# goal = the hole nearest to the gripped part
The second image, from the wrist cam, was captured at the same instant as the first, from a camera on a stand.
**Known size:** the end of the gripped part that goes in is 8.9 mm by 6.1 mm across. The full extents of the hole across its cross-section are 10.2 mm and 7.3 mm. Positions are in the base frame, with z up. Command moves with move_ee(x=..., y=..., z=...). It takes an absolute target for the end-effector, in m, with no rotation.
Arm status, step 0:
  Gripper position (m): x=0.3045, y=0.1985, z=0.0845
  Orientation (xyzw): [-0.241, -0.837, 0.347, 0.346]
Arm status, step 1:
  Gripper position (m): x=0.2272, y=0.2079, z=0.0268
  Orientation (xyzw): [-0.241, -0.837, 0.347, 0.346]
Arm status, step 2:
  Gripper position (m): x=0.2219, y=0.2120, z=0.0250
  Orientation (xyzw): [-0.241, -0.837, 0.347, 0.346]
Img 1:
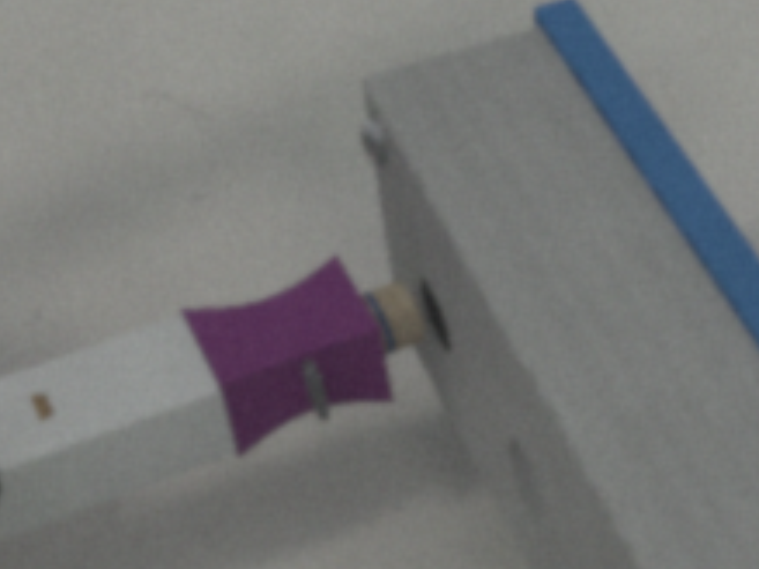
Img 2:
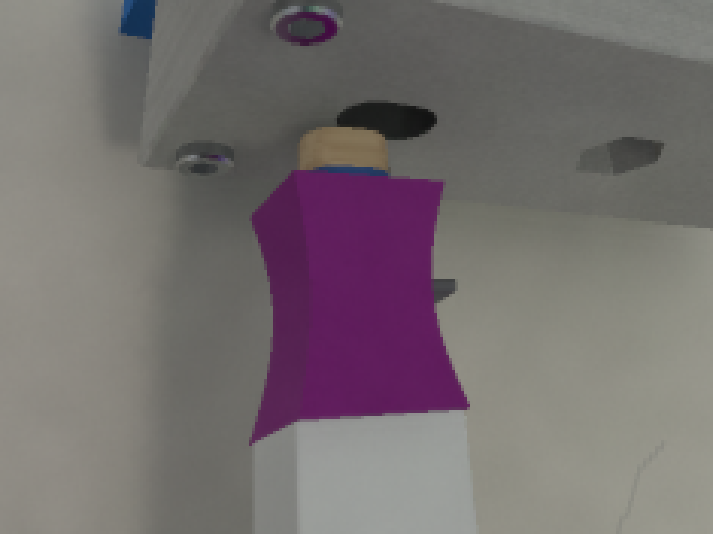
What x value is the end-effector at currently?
0.2219

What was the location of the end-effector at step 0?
x=0.3045, y=0.1985, z=0.0845

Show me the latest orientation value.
[-0.241, -0.837, 0.347, 0.346]
